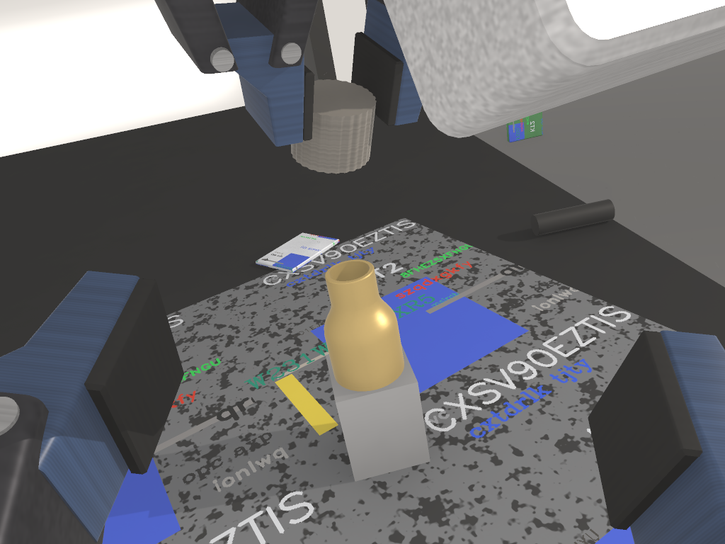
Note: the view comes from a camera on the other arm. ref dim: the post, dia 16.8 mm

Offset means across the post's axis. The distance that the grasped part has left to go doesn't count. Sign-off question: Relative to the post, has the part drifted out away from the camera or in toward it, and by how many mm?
In toward the camera, 11 mm
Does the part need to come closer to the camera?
No.
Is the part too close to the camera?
Yes.
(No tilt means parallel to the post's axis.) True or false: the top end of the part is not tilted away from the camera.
True
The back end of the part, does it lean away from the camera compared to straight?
No
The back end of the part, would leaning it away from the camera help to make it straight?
Yes
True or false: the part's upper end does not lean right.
false
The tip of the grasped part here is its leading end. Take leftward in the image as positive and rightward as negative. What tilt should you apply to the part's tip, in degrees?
-13°
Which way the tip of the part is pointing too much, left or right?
It points too much to the left.
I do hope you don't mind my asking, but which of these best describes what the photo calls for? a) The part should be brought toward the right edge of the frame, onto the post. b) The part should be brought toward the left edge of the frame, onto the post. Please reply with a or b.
b
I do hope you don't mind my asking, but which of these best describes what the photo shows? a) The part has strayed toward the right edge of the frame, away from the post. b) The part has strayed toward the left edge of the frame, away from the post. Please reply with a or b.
a
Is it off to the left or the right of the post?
right
